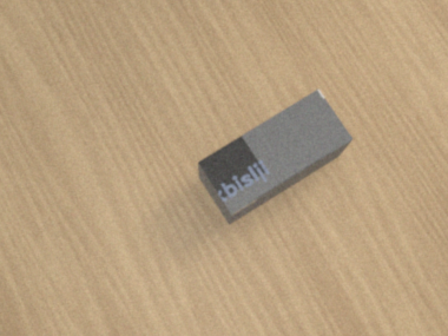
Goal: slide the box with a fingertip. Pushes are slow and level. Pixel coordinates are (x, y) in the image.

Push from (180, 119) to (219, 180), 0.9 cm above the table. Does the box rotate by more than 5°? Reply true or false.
true
